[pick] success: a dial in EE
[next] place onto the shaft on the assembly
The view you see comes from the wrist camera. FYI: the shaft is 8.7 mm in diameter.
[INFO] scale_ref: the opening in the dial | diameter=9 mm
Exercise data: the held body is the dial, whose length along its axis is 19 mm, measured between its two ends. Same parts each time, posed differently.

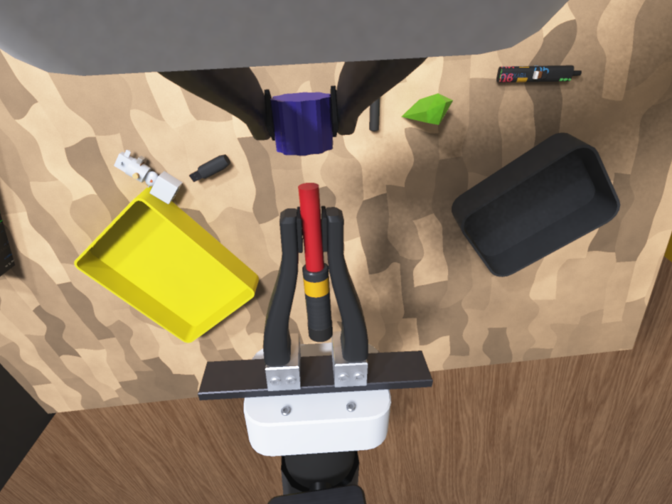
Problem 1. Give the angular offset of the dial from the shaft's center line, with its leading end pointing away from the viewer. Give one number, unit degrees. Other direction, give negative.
0
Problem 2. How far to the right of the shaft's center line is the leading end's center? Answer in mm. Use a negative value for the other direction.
0.0
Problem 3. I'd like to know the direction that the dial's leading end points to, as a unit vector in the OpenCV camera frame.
[0.04, 0.85, 0.52]

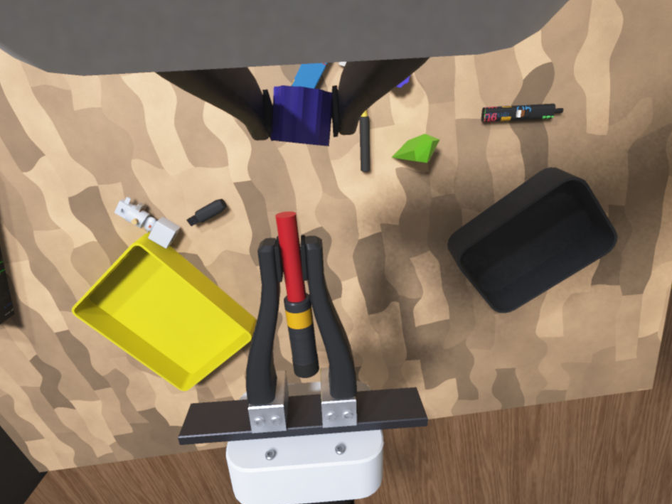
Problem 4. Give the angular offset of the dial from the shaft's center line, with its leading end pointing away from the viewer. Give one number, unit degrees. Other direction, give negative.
-6
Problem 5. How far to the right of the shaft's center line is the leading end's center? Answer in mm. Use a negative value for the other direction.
9.3
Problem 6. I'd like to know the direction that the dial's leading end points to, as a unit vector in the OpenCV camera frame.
[-0.10, 0.95, 0.29]

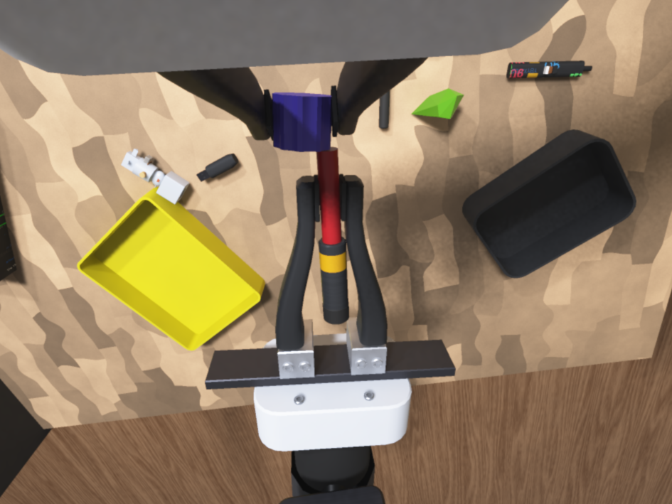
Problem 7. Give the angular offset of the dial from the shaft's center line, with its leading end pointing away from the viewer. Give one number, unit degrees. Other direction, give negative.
-1
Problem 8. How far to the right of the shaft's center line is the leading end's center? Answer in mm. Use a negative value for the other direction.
-9.5
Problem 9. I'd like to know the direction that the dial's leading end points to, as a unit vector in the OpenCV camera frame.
[-0.05, 0.90, 0.44]

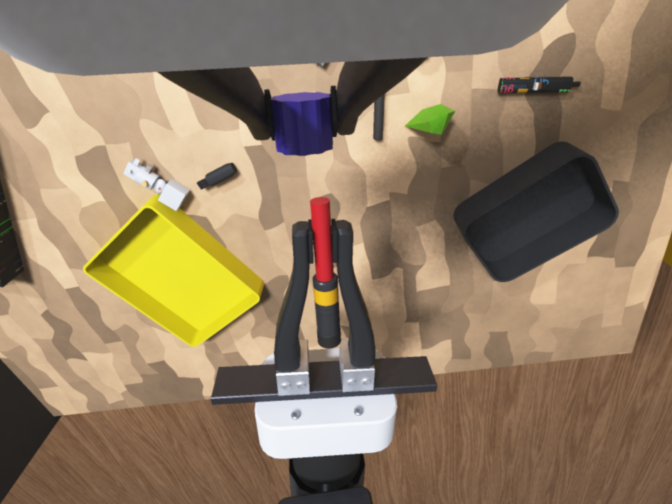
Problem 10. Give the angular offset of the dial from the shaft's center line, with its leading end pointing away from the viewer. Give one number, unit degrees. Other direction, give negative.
0
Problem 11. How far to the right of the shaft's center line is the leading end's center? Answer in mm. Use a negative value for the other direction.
-4.4
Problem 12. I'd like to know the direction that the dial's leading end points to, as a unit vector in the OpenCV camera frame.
[0.04, 0.85, 0.52]

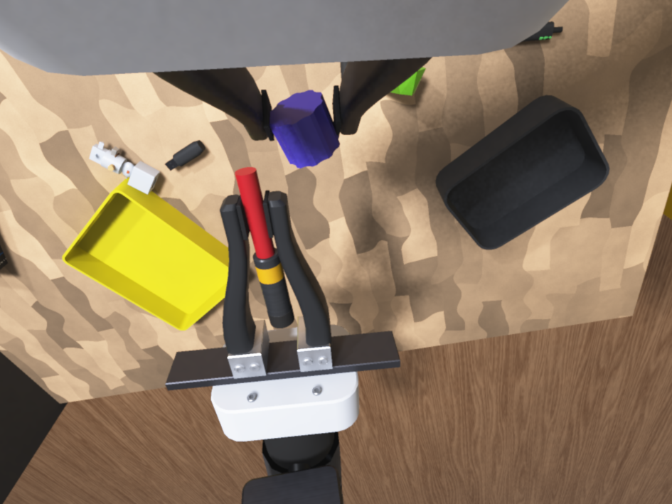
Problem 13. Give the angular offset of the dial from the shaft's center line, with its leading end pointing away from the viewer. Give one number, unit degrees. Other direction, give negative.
12
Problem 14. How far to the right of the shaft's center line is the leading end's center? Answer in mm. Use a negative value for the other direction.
28.4
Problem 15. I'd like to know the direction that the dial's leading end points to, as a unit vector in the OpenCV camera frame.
[0.34, 0.60, 0.72]

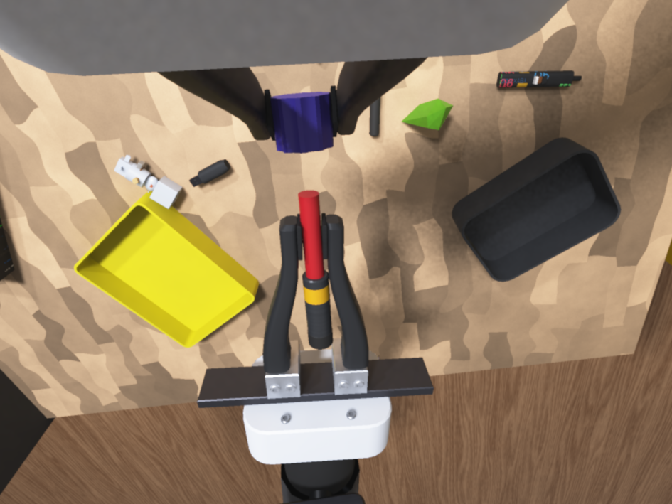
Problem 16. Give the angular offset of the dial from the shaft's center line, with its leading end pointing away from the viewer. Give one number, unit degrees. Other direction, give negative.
-3
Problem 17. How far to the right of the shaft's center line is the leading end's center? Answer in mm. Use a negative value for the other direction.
0.4
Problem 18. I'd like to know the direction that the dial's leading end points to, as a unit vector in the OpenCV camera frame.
[0.07, 0.88, 0.47]

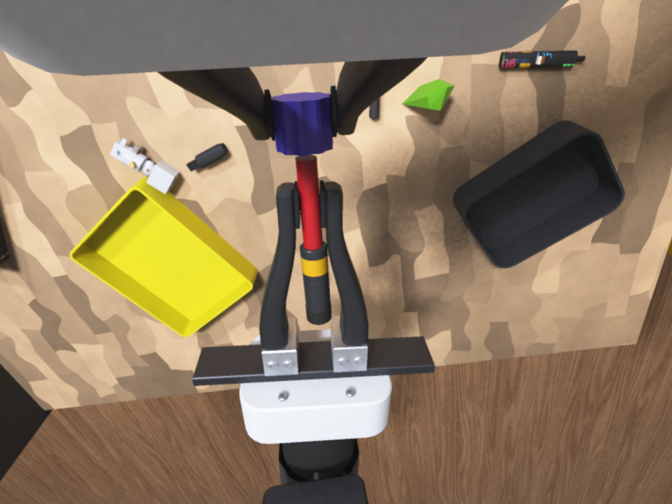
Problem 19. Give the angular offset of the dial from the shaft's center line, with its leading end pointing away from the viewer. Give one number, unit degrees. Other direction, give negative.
0
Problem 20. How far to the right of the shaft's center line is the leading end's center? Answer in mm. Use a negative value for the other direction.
0.0
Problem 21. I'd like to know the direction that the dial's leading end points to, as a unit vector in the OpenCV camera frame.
[0.04, 0.85, 0.52]
